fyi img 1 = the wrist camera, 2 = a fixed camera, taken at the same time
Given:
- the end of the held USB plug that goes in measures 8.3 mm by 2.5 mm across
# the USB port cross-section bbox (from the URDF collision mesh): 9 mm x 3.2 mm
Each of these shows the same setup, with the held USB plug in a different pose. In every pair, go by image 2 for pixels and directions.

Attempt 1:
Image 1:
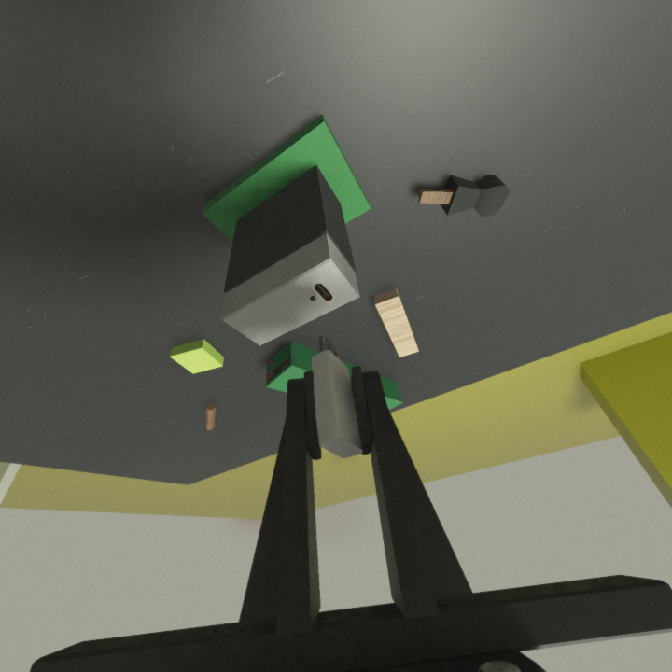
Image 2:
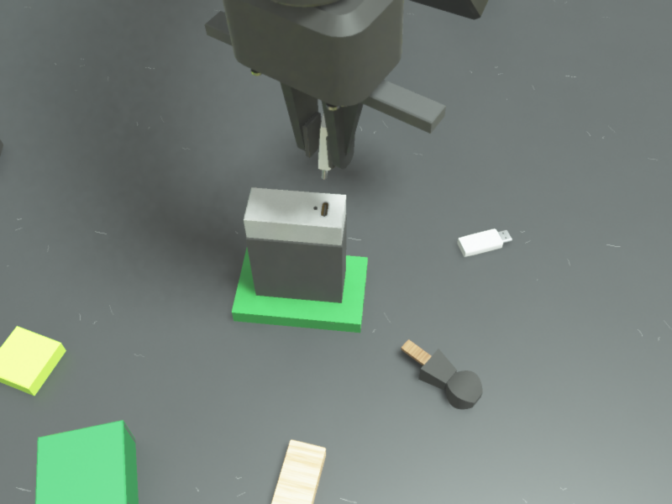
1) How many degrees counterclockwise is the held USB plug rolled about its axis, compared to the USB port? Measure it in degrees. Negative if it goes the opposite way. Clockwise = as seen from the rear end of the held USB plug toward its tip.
0.0
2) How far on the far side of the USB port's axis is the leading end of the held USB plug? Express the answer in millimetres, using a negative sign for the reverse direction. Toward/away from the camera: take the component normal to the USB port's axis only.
1.7
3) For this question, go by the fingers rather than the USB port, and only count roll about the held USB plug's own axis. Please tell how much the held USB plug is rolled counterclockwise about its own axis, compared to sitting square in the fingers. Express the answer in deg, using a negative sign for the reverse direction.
28.2
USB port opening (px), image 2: (324, 209)

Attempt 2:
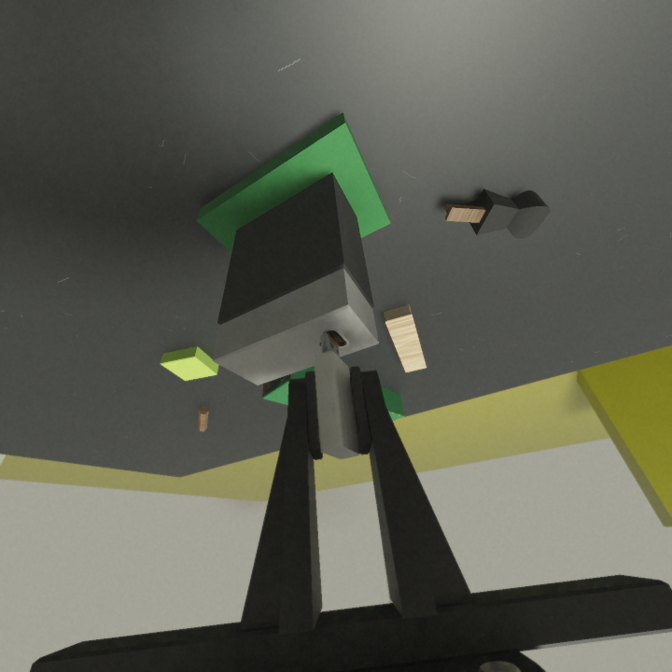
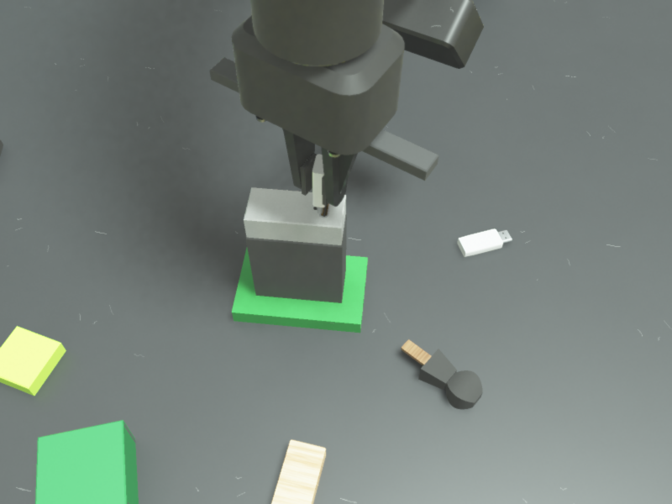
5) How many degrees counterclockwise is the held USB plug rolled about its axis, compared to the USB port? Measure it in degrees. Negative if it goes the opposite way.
-3.3
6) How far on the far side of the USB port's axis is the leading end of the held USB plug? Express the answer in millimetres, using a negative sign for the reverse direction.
0.9
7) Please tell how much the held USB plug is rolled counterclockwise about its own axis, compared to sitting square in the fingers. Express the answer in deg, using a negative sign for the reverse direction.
23.0
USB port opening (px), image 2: (324, 209)

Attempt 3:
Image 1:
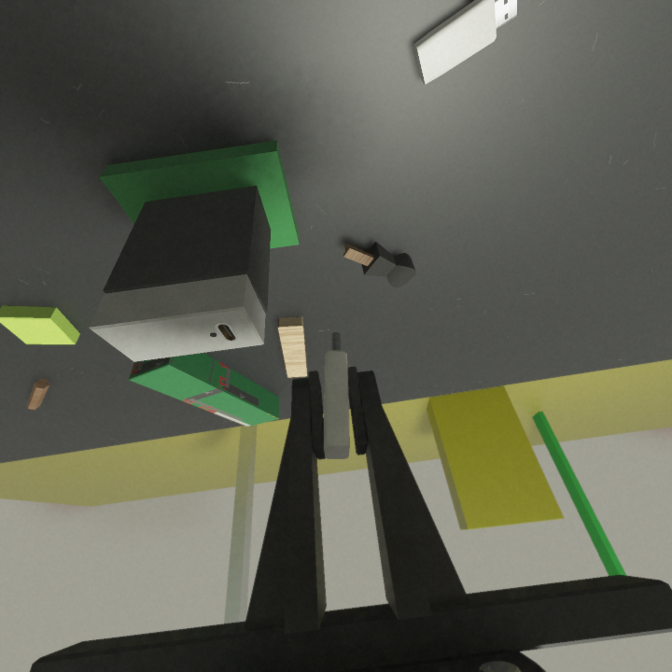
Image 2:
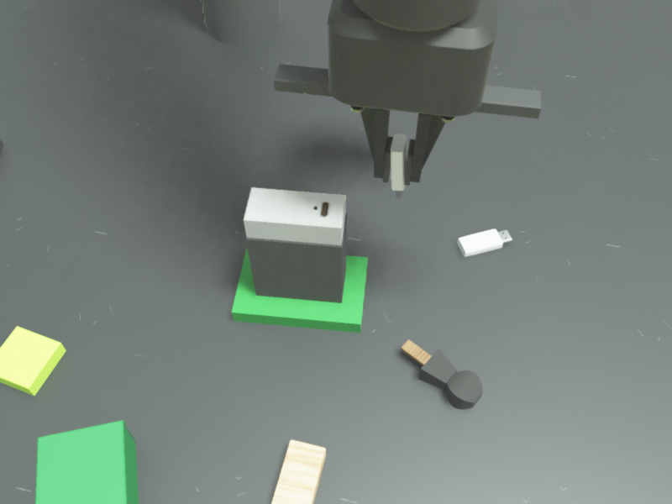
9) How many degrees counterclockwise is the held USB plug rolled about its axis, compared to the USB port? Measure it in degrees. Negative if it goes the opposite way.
-5.1
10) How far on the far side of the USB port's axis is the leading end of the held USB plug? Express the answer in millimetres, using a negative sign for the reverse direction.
2.4
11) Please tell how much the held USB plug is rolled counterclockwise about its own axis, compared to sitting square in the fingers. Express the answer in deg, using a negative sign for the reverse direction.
-2.1
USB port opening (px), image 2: (324, 209)
